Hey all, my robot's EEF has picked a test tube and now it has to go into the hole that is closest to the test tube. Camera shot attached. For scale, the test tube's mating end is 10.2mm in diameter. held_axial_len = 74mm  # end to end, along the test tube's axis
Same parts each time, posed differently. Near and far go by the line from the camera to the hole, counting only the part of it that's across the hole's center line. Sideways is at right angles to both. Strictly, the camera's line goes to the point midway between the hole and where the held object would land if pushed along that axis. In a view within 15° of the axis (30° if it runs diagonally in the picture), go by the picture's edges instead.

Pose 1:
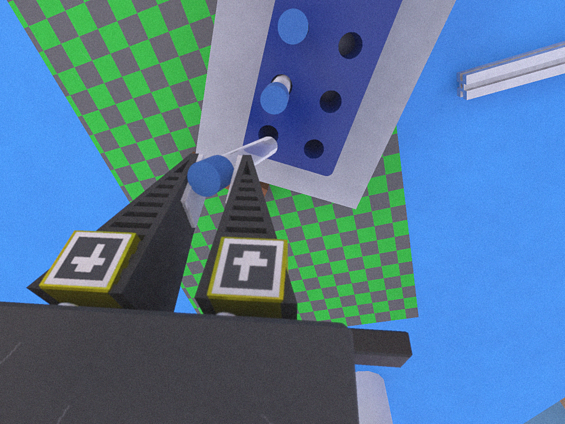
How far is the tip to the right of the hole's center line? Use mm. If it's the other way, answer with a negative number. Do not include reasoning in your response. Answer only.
2.6

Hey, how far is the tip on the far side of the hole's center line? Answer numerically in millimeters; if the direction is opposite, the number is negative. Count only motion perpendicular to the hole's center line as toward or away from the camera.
-1.2

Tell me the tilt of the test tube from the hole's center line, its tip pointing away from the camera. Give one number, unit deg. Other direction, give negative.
5

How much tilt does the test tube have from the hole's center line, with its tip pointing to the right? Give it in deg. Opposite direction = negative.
13

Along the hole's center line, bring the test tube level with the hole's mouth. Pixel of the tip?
(272, 135)

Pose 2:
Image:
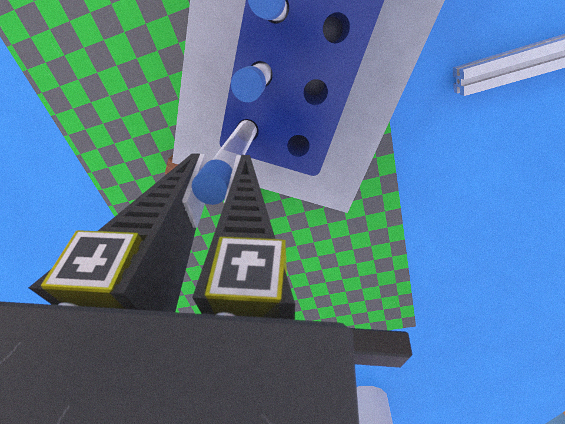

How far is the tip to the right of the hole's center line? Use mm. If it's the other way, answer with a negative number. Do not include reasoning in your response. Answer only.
0.1

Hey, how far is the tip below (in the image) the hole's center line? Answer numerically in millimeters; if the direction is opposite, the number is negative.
-0.8

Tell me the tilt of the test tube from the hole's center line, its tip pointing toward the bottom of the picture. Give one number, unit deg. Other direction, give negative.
-1

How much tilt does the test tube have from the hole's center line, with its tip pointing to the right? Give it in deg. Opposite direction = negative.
1

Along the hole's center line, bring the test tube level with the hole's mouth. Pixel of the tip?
(247, 129)

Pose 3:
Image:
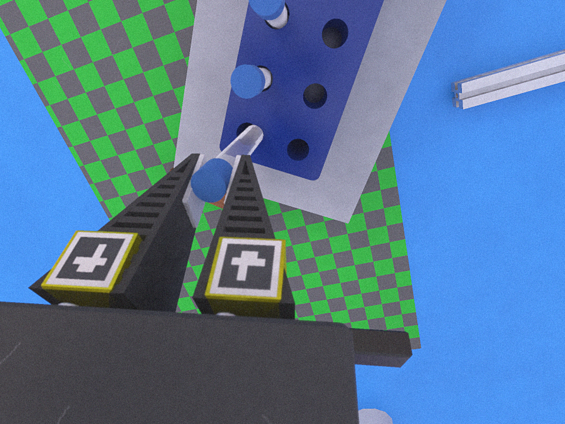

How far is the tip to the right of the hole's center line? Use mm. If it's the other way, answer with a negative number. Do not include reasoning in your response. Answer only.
4.0

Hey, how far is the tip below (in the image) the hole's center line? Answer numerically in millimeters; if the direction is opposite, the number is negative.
-0.2

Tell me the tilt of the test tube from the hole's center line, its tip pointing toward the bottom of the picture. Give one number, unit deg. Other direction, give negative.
-3

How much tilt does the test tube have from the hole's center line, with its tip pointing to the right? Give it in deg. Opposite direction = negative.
3

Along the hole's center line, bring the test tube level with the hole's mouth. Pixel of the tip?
(254, 133)
